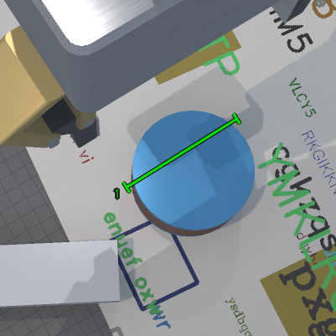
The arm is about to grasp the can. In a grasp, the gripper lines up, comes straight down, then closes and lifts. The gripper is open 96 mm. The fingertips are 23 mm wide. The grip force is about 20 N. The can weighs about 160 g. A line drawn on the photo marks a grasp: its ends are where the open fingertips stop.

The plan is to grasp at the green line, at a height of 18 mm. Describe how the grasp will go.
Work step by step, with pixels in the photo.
Open fingertips: (126, 187) and (236, 118)
Way in: clear.
The fingers overlap it by 17 mm from their tips.
Width at the pads: 83 mm
Once gripped, the pads press on it about 5° from head-on.
Weight: about 160 g
Center of mass: (190, 174), 17 mm horizontally from the middle of where it's gripped
The pads can hold that.
Answer: It's held firmly, and lifts cleanly.
